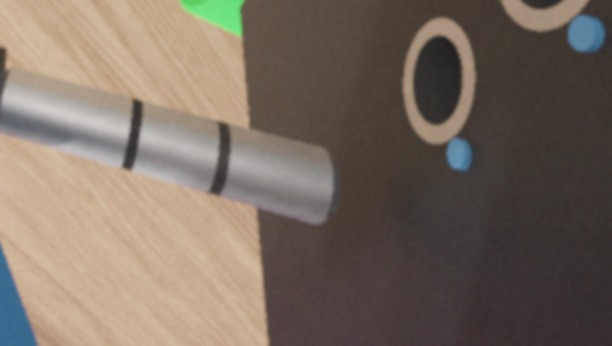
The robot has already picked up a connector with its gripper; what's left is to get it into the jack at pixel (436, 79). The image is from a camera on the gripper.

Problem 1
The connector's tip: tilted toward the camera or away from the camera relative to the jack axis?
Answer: toward
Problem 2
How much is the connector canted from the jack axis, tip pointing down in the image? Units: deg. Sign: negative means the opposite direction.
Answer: 1
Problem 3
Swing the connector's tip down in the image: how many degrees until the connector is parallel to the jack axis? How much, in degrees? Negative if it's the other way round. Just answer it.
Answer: -1
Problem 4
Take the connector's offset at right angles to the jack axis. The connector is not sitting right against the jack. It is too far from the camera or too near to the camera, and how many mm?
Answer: Too far from the camera, by 8.9 mm.
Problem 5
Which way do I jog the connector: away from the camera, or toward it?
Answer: toward
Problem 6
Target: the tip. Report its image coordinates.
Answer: [331, 188]
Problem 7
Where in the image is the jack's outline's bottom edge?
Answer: [434, 125]
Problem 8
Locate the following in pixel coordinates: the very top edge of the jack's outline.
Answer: [439, 34]
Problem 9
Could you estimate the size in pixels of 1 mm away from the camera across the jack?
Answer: 7.4
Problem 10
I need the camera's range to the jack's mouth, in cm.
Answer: 6.7 cm
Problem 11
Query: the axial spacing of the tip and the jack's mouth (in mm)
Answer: 3.2 mm
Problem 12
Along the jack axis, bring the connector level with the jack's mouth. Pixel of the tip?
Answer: [371, 199]
